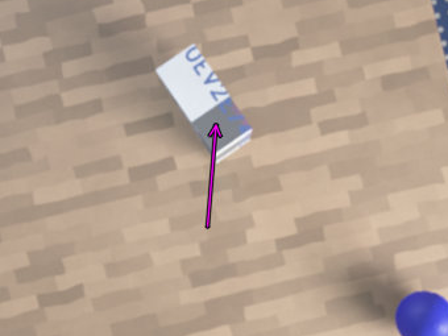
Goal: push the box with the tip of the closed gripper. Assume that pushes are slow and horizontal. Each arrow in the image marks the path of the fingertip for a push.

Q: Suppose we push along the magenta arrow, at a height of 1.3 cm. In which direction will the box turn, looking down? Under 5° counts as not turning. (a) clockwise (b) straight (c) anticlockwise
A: c

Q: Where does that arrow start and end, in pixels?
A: From (207, 226) to (215, 125)
